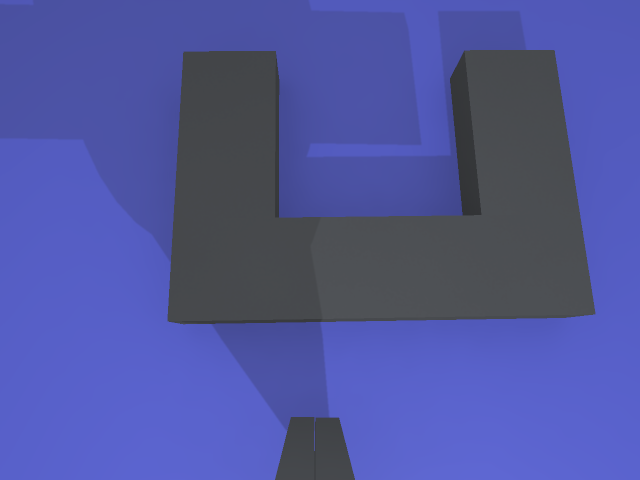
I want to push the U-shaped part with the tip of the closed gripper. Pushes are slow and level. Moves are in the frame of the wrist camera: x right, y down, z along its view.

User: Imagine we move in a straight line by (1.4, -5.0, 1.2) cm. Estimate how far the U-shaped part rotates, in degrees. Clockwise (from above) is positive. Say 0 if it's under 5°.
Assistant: 0
